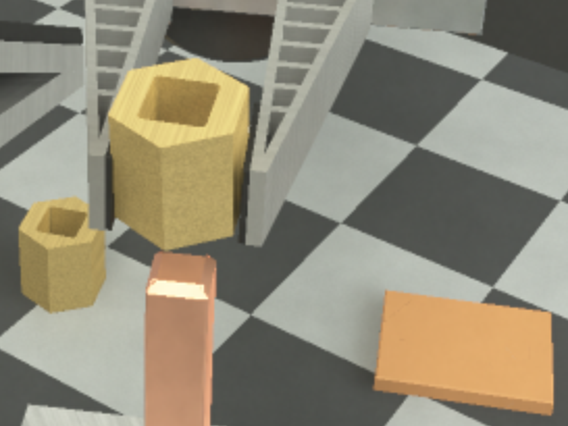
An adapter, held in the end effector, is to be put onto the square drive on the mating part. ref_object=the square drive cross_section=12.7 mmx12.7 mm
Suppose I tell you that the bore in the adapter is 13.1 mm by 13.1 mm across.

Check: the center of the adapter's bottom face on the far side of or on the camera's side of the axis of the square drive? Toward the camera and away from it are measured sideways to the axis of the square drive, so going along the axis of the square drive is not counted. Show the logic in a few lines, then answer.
Lower end at (182, 203), square drive at (181, 268)
Gap along the axis ≈ 12.3 mm
Pushed straight on, it lands at (181, 252)
Its miss has a component of 16.1 px away from the camera
Scale that way ≈ 3.21 px/mm
Offset = 16.1 / 3.21 = 5.0 mm
Answer: far side
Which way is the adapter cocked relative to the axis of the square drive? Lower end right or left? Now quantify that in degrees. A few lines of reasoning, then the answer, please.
Lower end at (182, 203)
20 mm back along its center line: (180, 126)
If it were straight, that would be at (184, 120)
The difference has a component of 3.8 px left
At about 5.26 px/mm, that's 3.8 / 5.26 = 0.7 mm
Its top leans asin(0.7 / 20) = 2° that way, so its lower end points right
Answer: 2° right
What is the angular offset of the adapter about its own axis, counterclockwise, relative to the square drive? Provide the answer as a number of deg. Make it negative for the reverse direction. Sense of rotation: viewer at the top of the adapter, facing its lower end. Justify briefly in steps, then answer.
Across its lower end, its midline runs from (124, 194) to (240, 212)
Matched to the square drive, that would run from (123, 198) to (241, 208)
So it's rolled about 6° clockwise
Answer: -6
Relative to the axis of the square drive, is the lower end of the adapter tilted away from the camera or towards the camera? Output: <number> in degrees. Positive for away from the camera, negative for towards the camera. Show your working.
Lower end at (182, 203)
20 mm back along its center line: (180, 126)
If it were straight, that would be at (184, 120)
The difference has a component of 5.9 px towards the camera
At about 2.97 px/mm, that's 5.9 / 2.97 = 2.0 mm
Its top leans asin(2.0 / 20) = 6° that way, so its lower end points away from the camera
Answer: 6
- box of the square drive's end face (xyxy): [151, 248, 210, 288]
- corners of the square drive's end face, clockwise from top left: (159, 248), (210, 254), (203, 288), (151, 282)
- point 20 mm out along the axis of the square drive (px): (183, 187)
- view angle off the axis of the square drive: 50°
